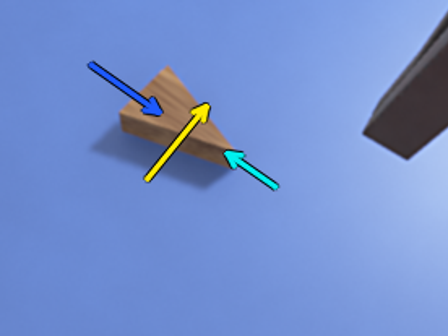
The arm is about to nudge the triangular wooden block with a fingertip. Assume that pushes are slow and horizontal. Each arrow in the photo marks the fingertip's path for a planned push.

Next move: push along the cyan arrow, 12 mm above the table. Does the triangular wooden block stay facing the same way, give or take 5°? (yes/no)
yes
